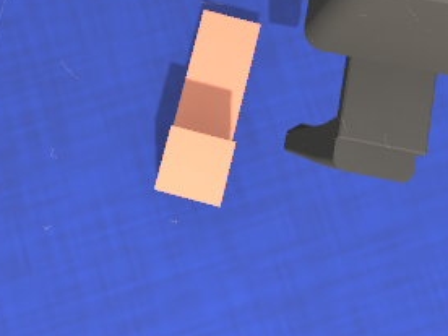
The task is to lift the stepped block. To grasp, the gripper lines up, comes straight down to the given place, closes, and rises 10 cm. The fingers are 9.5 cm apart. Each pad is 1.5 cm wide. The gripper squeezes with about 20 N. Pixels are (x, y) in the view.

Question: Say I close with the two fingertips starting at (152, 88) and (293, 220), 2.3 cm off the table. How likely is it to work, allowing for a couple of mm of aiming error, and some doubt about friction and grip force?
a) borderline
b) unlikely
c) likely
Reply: a
